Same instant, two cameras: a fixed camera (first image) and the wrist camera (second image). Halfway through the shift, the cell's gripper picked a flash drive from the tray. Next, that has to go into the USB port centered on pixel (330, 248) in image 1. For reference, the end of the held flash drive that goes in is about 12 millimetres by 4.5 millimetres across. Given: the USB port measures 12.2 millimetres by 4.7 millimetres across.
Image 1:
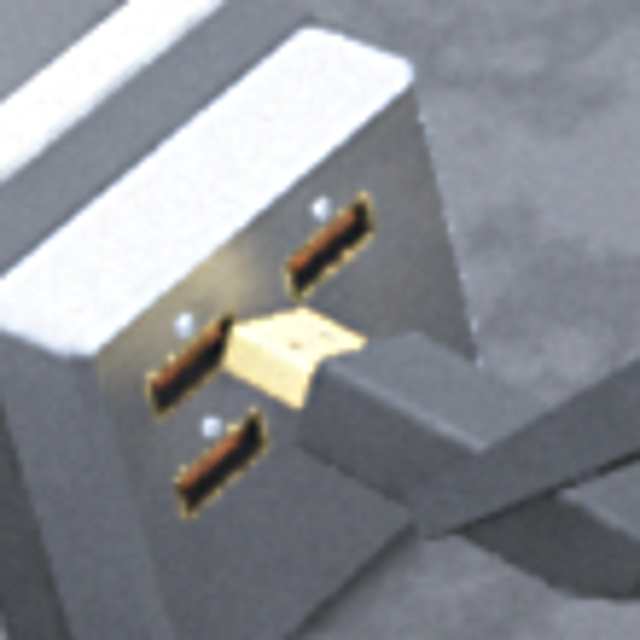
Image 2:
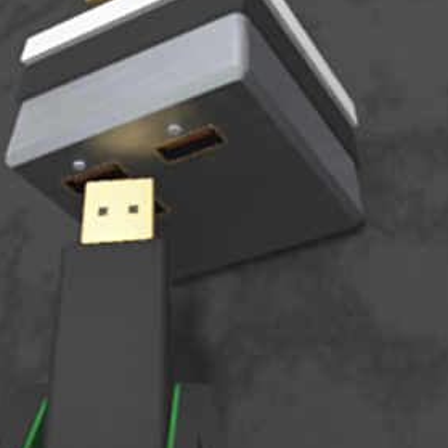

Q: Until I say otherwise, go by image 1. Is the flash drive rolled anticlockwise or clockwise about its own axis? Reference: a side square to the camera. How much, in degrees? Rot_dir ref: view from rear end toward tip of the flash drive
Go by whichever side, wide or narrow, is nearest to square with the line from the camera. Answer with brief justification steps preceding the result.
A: Across its tip, its midline runs from (257, 357) to (268, 318)
Square to the camera, that would run from (252, 357) to (274, 318)
So it's rolled about 26° anticlockwise
=> 26° anticlockwise

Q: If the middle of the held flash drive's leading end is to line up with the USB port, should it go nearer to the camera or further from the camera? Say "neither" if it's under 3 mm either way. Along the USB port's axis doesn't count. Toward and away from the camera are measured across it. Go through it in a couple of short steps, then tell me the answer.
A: Image 1: tip at (263, 338), USB port at (330, 248)
Image 2: tip at (121, 185), USB port at (189, 145)
Let g be the gap along the axis, d the offset away from image 1's camera, and s the offset downward in image 1
s ≈ 11.2 mm
In image 1 it looks -2.8 mm out along the axis: 0.79 g + 0.61 d - 0.01 s = -2.8
In image 2 it looks -12.2 mm across the axis (right is positive): 0.95 d - 0.3 s = -12.2
Solving: g = 3.8 mm, d = -9.3 mm
=> Further

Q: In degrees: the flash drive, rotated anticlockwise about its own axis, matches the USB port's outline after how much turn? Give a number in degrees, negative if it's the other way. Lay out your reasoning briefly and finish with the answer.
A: Across its tip, its midline runs from (257, 357) to (268, 318)
Matched to the USB port, that would run from (265, 353) to (261, 322)
So it's rolled about 30° clockwise
=> 30

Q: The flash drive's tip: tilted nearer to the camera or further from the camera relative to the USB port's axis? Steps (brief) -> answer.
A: If it were straight, the flash drive would be seen about 52° from end-on
It's seen about 59° from end-on
Its rear end leans 59 - 52 = 7° further from the camera, so its tip points nearer to the camera
=> Nearer
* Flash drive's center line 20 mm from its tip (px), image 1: (412, 419)
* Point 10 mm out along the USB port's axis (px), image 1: (401, 276)
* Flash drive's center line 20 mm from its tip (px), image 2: (115, 301)
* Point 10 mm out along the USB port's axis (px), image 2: (187, 193)
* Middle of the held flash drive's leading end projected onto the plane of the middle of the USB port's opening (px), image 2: (123, 168)
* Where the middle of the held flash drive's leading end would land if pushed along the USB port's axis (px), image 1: (236, 327)

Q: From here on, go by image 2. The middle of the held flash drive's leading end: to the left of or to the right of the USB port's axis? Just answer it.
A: Left

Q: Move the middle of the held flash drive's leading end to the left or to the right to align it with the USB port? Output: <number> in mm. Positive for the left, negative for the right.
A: -11.7
